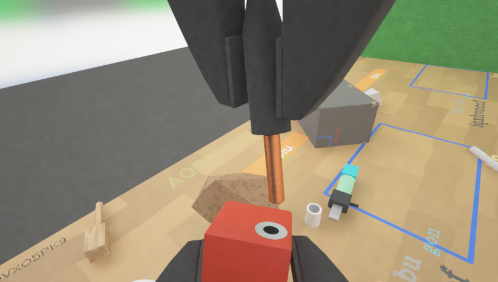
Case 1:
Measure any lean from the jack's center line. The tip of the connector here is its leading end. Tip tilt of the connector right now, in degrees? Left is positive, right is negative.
-11°

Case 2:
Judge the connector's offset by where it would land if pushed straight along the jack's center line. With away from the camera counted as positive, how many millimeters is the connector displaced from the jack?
-7.5 mm

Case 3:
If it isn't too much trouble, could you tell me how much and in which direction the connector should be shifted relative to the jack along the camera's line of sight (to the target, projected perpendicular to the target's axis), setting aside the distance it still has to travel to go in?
7.5 mm away from the camera

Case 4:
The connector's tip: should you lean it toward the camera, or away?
toward

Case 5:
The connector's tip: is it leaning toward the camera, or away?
away

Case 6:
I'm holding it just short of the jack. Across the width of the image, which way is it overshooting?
To the right.

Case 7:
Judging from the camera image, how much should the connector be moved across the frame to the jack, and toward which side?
0.7 mm toward the left
